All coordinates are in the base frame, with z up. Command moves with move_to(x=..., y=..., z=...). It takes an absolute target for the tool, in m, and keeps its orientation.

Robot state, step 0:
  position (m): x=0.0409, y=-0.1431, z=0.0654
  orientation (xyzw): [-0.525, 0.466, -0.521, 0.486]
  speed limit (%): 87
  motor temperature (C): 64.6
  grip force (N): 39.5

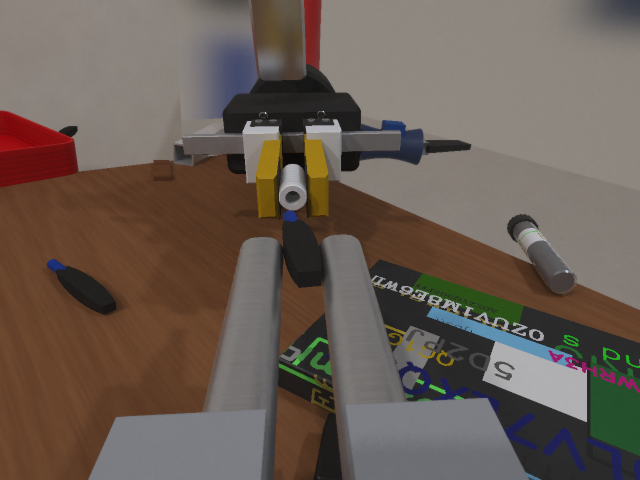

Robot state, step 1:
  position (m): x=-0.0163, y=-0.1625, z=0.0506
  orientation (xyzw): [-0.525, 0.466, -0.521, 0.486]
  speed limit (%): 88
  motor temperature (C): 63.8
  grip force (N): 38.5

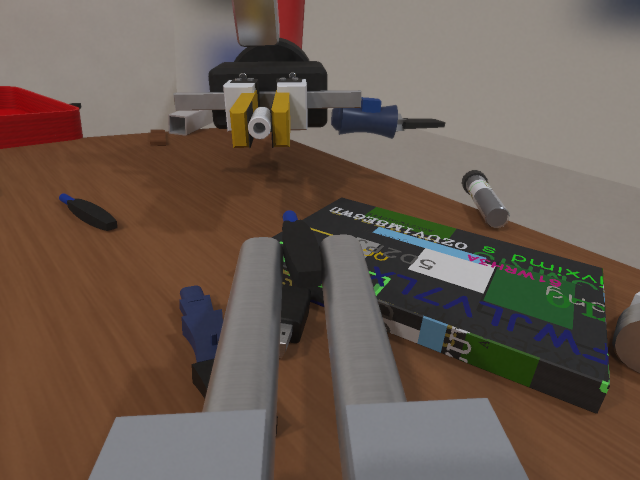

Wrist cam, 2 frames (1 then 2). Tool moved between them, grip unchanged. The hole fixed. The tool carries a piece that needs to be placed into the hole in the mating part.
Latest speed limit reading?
88%
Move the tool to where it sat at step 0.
move_to(x=0.0409, y=-0.1431, z=0.0654)
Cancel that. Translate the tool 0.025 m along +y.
move_to(x=-0.0163, y=-0.1375, z=0.0506)
